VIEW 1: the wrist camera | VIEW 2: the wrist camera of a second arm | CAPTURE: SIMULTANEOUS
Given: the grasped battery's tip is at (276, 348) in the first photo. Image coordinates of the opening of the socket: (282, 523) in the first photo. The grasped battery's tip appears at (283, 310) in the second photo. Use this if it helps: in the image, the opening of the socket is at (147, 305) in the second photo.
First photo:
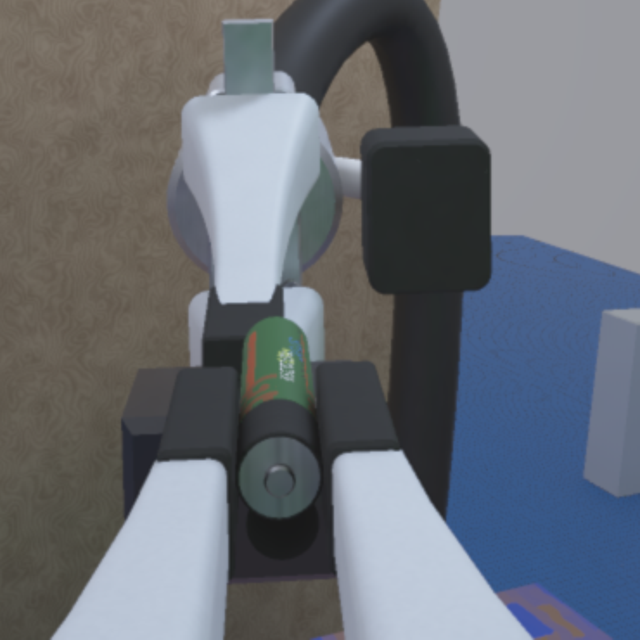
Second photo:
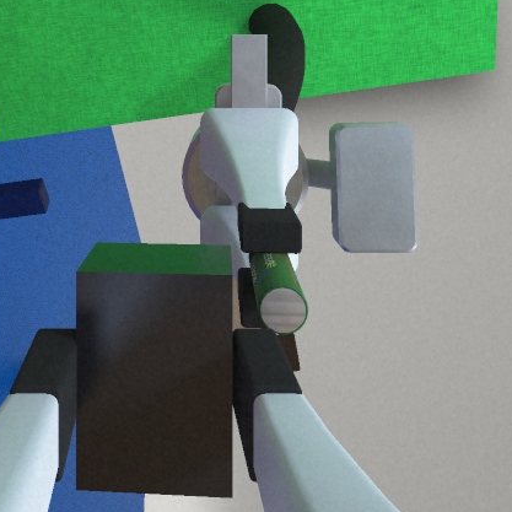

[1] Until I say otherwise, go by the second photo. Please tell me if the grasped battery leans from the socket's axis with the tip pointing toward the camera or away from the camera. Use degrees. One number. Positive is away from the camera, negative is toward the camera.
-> 0
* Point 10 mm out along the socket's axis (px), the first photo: (283, 557)
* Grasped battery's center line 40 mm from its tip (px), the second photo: (269, 260)
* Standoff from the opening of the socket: 0.3 mm
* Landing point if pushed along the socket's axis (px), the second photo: (283, 311)
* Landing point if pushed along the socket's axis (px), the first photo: (276, 347)
